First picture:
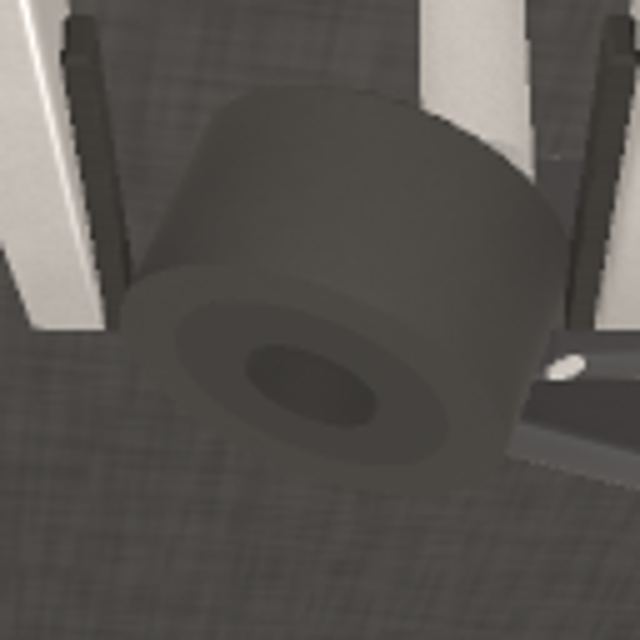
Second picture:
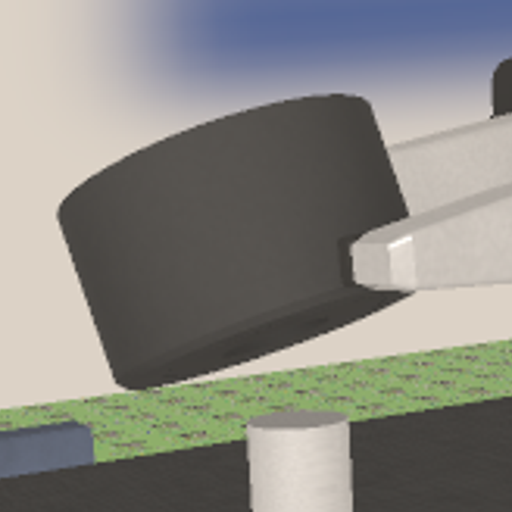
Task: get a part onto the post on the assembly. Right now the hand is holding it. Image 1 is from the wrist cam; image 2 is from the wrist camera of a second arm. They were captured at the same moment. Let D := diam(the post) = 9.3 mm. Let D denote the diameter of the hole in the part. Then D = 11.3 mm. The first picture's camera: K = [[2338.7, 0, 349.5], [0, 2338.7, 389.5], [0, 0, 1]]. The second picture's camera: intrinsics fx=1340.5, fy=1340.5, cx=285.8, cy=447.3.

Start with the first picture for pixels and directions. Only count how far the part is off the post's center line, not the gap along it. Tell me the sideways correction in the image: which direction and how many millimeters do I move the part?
Right, 8 mm
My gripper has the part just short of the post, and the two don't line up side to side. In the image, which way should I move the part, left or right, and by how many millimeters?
Right, 8 mm
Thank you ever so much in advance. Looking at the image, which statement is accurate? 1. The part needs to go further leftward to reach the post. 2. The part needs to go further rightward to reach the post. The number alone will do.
2
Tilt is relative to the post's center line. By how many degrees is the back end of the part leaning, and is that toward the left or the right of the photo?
20°, toward the left.
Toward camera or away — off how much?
4 mm toward the camera.
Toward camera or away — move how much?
4 mm away from the camera.
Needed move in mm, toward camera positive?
-4 mm
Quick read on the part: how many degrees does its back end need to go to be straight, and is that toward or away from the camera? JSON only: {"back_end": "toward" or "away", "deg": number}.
{"back_end": "toward", "deg": 5}
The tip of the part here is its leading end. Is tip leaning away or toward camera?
toward
